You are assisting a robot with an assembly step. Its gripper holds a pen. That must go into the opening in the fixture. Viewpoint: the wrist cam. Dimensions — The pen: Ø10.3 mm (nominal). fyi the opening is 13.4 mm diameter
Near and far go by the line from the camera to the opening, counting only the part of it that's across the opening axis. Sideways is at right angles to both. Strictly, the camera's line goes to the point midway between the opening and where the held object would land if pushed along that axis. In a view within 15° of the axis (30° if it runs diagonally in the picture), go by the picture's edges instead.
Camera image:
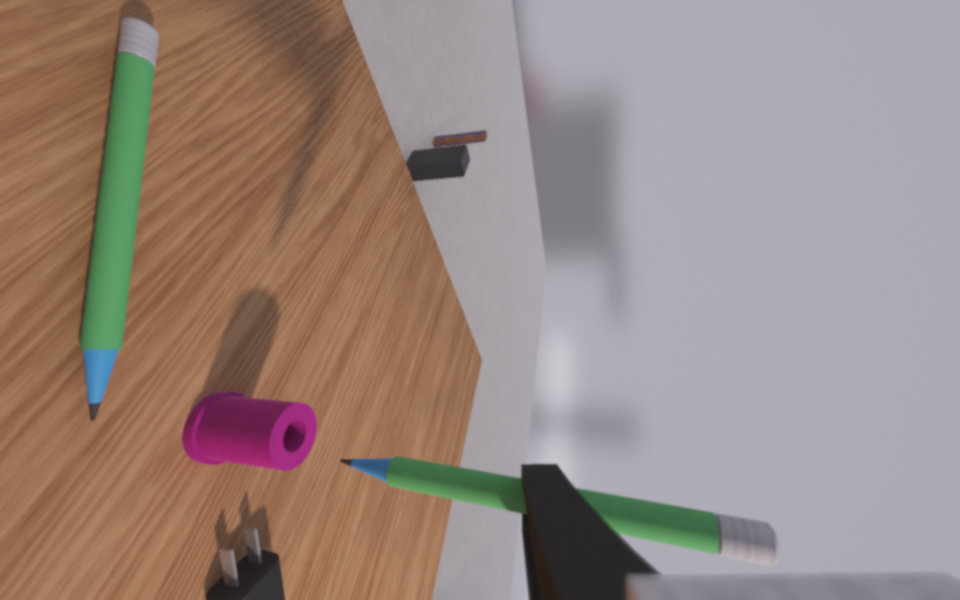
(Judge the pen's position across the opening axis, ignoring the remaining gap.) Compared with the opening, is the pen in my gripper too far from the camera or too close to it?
It's too close to the camera.
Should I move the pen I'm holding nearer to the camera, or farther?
I should move it farther.
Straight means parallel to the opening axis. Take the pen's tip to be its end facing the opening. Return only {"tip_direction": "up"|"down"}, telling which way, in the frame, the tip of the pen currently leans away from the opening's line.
{"tip_direction": "up"}
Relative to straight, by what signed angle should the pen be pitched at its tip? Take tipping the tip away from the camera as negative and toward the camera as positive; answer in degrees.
+2°
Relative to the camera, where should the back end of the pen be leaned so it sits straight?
Away from the camera
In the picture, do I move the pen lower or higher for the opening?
Move it higher in the picture.
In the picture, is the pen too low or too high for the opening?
It's too low in the picture.
